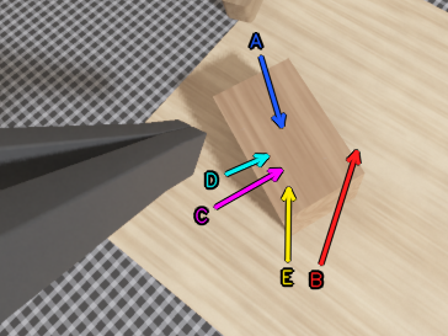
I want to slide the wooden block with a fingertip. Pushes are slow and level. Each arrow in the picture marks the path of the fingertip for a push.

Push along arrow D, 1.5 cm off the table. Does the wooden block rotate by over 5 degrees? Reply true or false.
true
